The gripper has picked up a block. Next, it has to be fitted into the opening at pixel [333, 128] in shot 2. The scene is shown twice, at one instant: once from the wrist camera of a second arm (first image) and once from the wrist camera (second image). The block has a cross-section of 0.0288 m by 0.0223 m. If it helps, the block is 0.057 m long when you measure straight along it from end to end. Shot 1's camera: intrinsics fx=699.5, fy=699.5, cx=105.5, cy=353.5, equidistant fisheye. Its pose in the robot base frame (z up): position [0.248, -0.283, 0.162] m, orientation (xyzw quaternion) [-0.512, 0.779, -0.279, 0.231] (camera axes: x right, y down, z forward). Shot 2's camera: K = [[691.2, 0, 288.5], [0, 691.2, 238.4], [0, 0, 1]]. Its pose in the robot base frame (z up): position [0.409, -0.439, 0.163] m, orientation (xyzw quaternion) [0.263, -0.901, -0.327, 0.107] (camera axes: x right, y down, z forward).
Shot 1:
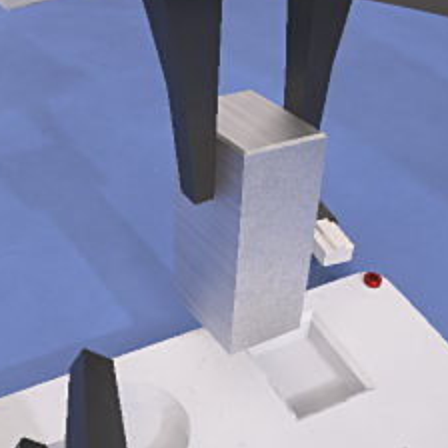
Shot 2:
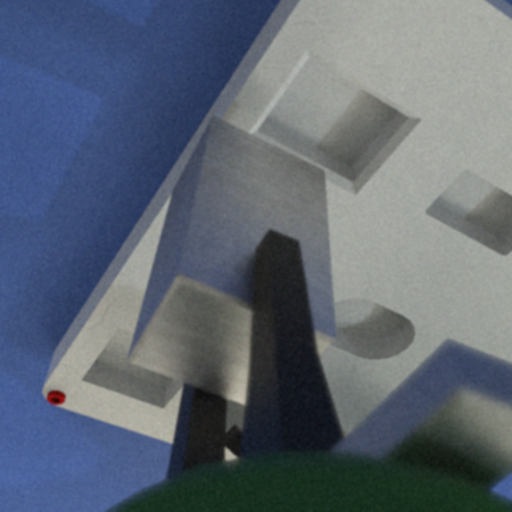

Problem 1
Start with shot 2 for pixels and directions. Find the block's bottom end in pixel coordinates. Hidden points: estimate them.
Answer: [248, 178]

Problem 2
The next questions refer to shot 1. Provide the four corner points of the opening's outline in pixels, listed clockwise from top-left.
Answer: [244, 339], [311, 315], [368, 384], [299, 414]

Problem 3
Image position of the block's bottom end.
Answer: [235, 312]

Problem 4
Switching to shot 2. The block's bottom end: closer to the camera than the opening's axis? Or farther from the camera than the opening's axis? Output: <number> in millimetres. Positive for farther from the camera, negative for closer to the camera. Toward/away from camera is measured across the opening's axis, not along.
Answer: 5

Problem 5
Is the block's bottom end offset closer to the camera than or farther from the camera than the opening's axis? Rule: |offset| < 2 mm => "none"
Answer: farther

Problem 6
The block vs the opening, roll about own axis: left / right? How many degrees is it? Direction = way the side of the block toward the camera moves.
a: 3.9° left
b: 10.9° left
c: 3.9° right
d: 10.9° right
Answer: a

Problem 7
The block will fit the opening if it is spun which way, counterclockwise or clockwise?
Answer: clockwise

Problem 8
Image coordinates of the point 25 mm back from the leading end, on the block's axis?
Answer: [241, 241]

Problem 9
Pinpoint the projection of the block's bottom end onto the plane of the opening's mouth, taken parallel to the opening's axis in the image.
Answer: [249, 147]

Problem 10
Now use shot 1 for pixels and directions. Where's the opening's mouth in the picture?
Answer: [306, 361]

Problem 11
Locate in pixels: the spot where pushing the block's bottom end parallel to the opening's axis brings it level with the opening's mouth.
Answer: [232, 345]

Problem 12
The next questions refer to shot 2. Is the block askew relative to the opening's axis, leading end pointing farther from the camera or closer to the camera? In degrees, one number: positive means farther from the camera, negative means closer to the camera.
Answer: 4.2

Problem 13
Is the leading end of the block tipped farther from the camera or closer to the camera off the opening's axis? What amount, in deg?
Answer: 4.2° farther

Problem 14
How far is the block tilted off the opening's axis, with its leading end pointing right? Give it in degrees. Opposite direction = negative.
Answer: 1.5

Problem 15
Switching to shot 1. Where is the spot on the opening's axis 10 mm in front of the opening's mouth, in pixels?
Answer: [310, 337]

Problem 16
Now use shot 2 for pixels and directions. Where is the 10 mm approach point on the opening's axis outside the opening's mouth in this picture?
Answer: [336, 150]

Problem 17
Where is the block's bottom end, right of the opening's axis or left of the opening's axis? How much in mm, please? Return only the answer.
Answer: 21 mm left

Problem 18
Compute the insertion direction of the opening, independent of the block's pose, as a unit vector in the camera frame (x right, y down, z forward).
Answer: [-0.02, -0.65, 0.76]

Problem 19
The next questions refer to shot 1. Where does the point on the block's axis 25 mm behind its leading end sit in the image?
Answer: [241, 235]

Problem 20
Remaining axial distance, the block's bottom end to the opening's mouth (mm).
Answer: 13 mm

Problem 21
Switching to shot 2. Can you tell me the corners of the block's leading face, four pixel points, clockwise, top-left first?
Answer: [214, 117], [320, 169], [278, 232], [177, 187]

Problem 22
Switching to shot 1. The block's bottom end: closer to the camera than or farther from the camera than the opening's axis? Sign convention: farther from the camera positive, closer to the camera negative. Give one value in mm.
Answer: 2

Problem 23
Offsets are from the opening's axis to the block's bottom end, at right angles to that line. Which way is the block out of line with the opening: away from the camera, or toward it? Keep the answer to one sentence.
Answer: It is out of line away from the camera.

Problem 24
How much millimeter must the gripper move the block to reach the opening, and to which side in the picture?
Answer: 21 mm to the right
